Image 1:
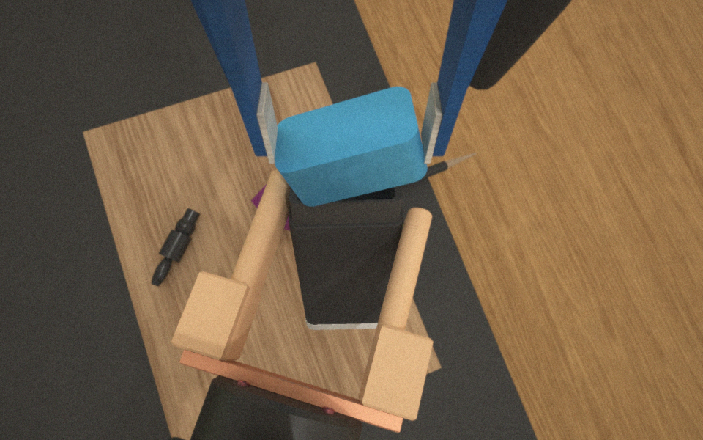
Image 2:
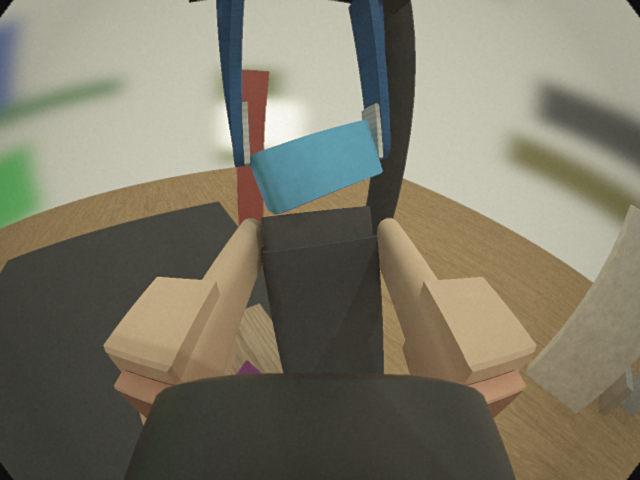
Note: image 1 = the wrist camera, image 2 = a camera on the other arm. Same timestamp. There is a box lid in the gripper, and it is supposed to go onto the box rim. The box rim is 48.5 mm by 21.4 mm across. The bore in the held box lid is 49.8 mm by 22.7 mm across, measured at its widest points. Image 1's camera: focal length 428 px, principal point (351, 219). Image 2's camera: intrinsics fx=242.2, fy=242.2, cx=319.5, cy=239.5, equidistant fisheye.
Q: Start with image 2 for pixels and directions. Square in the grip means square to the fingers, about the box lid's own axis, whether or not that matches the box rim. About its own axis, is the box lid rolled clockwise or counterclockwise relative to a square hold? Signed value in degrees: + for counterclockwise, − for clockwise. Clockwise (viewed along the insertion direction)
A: 6
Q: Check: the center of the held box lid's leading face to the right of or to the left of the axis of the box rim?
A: Right
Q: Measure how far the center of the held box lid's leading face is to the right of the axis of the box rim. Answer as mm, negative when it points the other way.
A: 6
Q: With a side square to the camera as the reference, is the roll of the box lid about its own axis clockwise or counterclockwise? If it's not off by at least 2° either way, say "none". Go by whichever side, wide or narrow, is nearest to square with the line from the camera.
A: Counterclockwise
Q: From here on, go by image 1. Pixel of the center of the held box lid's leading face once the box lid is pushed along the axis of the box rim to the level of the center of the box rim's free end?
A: (359, 184)
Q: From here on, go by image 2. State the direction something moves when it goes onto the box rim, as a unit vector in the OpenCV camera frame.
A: [0.12, 0.99, 0.09]
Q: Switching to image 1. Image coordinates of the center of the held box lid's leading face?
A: (360, 167)
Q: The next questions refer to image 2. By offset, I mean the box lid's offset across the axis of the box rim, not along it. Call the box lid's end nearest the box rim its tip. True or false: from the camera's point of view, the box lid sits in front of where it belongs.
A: False
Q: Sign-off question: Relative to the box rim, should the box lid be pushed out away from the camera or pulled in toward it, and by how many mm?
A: In toward the camera, 2 mm
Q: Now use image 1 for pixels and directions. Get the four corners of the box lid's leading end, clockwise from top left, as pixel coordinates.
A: (298, 158), (418, 126), (430, 178), (301, 209)
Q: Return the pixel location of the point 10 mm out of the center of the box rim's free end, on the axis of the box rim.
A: (345, 168)
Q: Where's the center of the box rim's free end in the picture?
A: (345, 184)
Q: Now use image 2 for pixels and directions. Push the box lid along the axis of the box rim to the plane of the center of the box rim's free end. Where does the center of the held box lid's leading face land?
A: (327, 210)
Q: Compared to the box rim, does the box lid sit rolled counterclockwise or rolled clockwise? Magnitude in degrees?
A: 2° counterclockwise
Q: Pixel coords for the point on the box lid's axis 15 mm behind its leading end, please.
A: (314, 159)
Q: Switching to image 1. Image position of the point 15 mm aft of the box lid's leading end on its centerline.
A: (350, 146)
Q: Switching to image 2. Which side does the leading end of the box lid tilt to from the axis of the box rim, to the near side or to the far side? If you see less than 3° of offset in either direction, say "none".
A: Far side
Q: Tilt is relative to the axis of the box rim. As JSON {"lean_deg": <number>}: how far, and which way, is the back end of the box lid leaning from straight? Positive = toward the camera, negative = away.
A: {"lean_deg": 16}
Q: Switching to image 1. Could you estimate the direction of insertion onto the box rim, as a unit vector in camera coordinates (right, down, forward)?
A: [0.00, 0.65, 0.76]
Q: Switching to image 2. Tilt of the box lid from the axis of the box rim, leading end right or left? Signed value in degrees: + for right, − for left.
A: 12
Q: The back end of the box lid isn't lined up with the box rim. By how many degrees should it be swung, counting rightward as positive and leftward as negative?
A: +12°
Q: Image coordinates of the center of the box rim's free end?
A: (314, 211)
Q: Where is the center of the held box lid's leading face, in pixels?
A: (324, 189)
